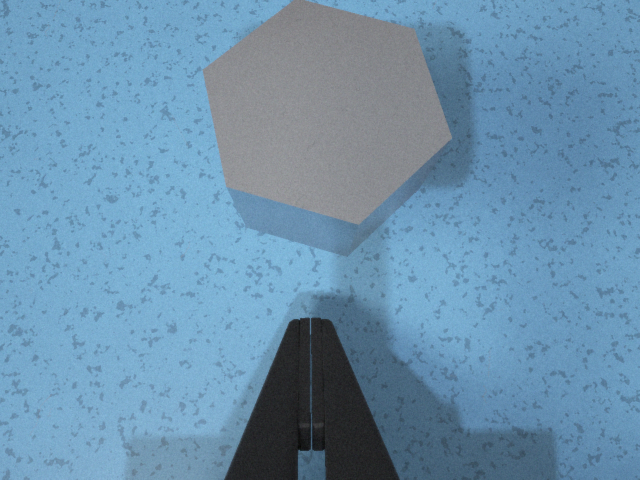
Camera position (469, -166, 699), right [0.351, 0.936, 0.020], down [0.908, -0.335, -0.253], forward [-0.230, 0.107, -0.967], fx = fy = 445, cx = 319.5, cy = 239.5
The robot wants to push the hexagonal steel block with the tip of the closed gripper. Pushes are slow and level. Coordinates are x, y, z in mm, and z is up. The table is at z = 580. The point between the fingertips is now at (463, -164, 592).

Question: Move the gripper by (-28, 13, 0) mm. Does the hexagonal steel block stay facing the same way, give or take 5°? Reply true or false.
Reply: true
